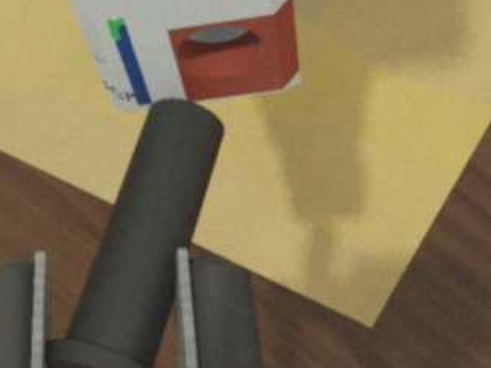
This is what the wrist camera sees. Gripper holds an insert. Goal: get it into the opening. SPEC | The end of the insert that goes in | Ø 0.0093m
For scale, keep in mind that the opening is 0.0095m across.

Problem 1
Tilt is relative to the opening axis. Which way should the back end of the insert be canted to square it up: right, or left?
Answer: It should be canted right.
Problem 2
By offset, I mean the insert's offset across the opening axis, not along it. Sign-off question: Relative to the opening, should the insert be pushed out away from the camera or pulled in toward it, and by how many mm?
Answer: In toward the camera, 10.8 mm
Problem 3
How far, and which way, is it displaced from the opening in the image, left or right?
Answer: 4.5 mm left
